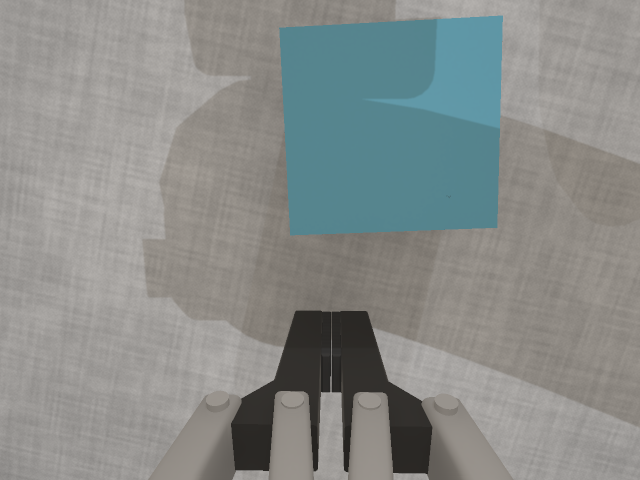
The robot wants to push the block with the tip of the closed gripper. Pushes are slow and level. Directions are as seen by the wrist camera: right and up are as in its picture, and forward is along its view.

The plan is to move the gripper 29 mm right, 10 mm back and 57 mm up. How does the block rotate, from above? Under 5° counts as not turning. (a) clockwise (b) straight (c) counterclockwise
c
